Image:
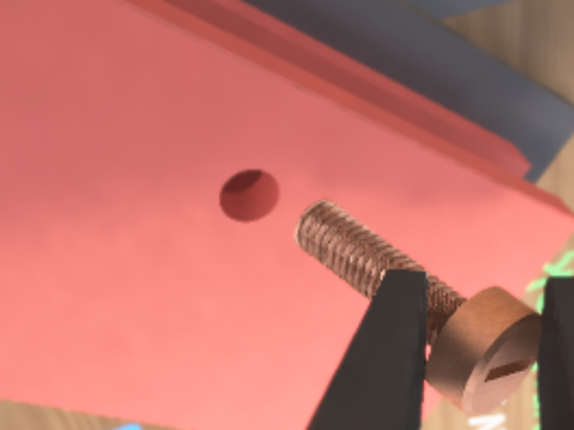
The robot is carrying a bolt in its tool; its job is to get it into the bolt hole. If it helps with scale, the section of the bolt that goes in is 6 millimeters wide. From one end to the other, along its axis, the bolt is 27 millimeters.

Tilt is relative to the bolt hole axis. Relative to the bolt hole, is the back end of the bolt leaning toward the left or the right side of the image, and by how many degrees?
Toward the right side, 20 degrees
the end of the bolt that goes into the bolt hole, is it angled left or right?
left
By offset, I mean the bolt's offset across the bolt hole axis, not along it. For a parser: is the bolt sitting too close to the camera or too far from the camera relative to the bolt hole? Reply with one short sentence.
It is too close to the camera.
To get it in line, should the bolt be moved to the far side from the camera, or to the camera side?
To the far side from the camera, 1.1 mm.
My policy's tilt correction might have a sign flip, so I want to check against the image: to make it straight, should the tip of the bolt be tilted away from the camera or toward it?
The tip should be tilted away from the camera.
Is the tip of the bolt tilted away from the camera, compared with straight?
No
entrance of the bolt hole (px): (249, 196)
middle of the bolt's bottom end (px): (314, 222)
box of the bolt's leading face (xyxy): [292, 198, 335, 247]
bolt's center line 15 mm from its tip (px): (418, 301)
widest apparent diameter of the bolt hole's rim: 62 px
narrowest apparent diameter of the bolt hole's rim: 51 px
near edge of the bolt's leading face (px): (307, 205)
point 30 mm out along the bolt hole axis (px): (341, 377)
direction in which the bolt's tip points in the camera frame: [-0.72, -0.56, 0.40]
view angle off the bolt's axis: 55°
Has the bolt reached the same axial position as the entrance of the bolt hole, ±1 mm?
no
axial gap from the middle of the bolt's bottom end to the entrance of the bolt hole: 10.5 mm
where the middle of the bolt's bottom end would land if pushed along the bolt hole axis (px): (283, 169)
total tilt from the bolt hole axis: 23°
